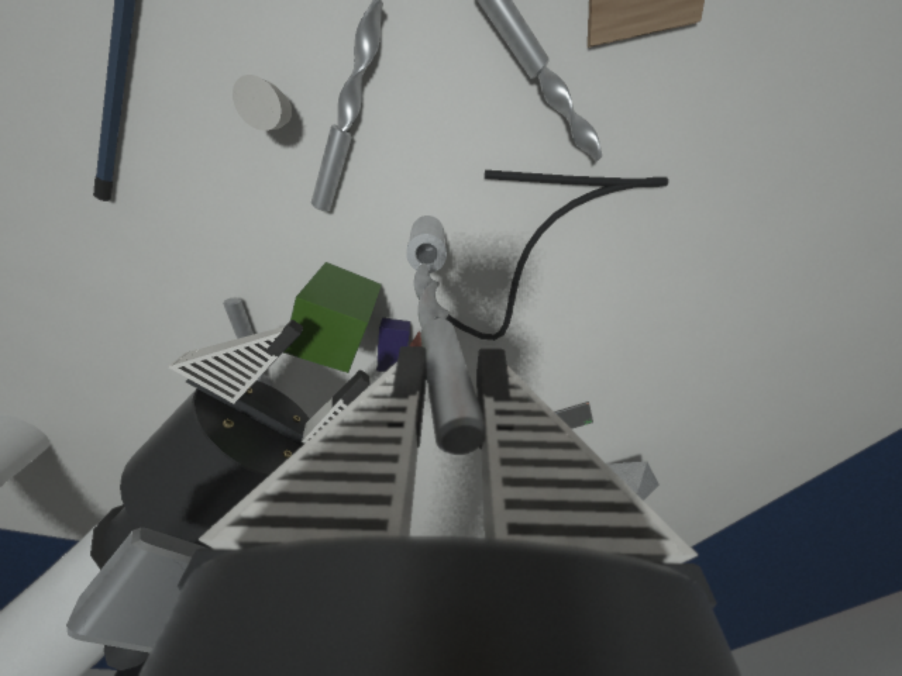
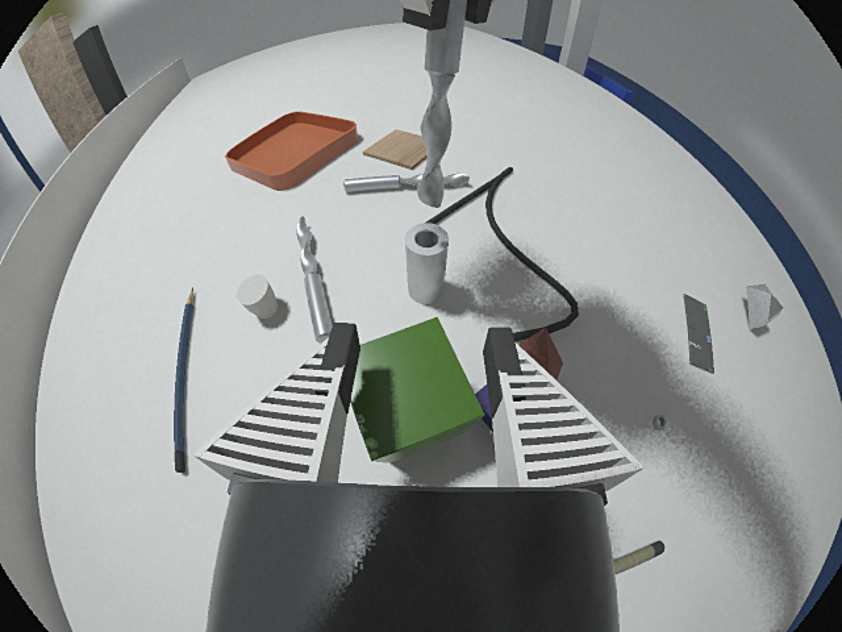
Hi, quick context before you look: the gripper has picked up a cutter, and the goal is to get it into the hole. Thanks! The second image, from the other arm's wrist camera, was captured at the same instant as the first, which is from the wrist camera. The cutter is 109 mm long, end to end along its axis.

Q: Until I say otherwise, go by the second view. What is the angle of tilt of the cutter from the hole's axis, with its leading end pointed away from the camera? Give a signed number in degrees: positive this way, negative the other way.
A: -5

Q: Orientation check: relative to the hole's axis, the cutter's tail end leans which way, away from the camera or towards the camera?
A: away

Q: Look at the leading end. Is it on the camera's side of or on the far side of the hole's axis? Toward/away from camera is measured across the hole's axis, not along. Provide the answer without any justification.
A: camera's side

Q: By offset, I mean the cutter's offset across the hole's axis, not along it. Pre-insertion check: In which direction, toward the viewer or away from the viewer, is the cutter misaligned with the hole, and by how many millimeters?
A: Toward the viewer, 1.7 mm

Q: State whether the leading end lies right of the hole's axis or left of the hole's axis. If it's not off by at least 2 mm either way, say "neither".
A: neither

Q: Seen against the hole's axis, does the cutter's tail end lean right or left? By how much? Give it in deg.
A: right, 3 degrees
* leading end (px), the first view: (424, 274)
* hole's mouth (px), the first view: (426, 254)
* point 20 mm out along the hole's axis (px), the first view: (425, 266)
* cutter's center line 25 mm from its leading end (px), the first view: (428, 293)
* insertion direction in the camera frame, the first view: [-0.05, -0.54, 0.84]
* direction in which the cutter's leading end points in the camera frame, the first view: [-0.15, -0.51, 0.85]
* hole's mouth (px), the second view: (426, 238)
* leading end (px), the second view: (429, 202)
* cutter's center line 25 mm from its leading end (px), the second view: (433, 154)
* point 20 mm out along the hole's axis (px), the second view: (427, 210)
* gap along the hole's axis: 27.0 mm
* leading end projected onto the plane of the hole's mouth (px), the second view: (428, 240)
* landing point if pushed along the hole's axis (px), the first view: (425, 257)

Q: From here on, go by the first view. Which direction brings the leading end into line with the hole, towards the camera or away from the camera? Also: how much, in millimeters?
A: towards, 1.8 mm

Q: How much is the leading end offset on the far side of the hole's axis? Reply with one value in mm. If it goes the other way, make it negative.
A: +1.8

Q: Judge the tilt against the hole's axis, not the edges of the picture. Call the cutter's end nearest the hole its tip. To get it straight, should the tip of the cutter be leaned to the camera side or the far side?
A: Lean it 2° to the camera side.
